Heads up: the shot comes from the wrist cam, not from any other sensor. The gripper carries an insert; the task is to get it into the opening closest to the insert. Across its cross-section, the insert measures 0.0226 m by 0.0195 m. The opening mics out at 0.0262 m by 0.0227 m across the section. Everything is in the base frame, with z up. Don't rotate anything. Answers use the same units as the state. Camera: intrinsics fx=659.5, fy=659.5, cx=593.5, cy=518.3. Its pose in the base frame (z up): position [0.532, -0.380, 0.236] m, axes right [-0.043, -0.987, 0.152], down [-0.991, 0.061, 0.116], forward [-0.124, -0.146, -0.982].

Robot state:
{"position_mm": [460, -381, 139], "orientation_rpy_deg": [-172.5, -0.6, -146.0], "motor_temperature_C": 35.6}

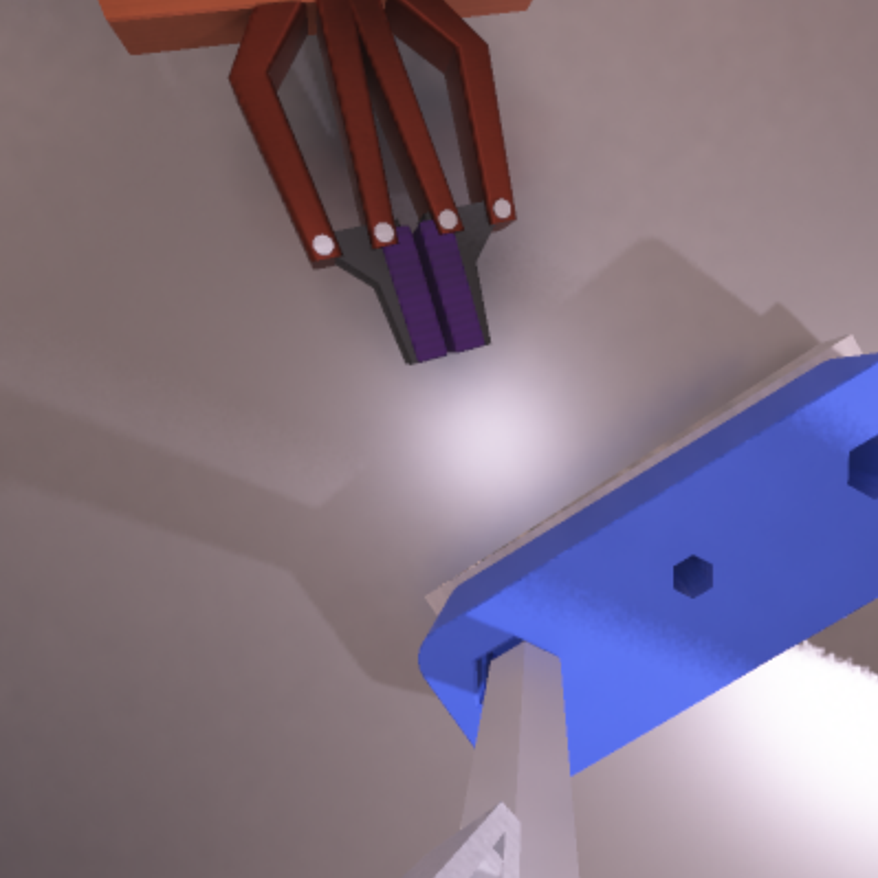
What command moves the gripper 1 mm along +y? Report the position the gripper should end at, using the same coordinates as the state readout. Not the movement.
[460, -380, 139]
